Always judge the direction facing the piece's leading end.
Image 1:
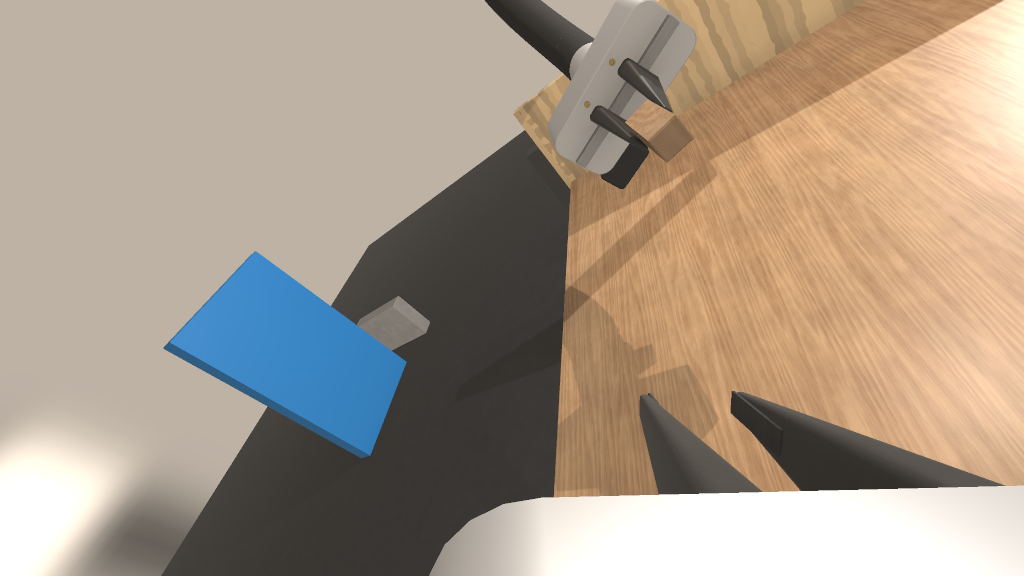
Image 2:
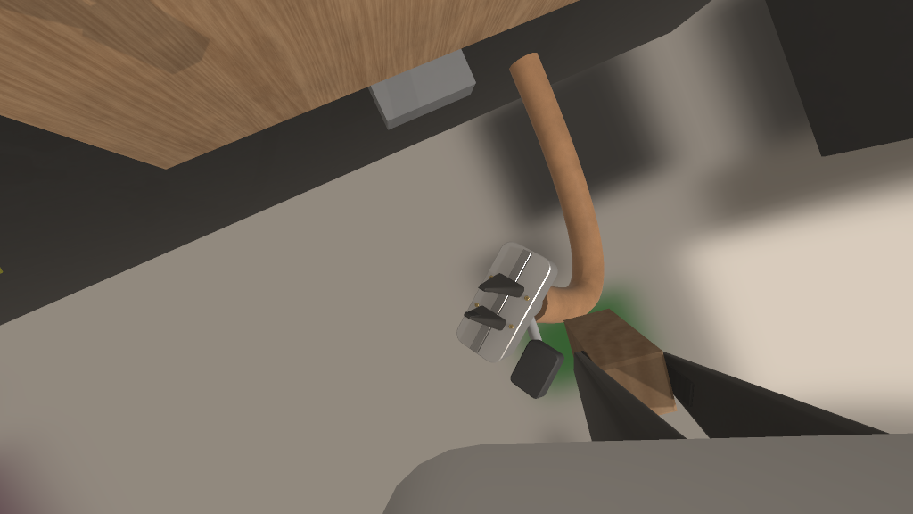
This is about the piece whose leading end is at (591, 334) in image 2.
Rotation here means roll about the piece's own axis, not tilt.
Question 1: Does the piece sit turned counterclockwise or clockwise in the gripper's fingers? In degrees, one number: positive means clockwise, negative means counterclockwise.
+15

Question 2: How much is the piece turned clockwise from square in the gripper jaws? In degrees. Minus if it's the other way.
+15
